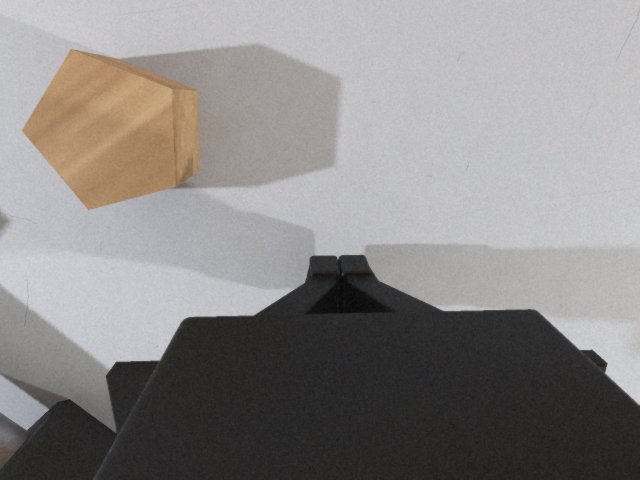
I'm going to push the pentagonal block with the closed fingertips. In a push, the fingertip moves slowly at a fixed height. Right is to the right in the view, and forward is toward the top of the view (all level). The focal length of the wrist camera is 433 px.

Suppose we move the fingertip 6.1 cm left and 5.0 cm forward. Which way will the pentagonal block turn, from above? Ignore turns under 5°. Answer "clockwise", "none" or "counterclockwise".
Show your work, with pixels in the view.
The push goes from (337, 285) to (146, 144).
In the view, it goes mostly left.
The center of mass is at (127, 131).
The push's line passes through the center of mass.
Pushing left, through the center of mass, slides it with almost no turn.
Answer: none
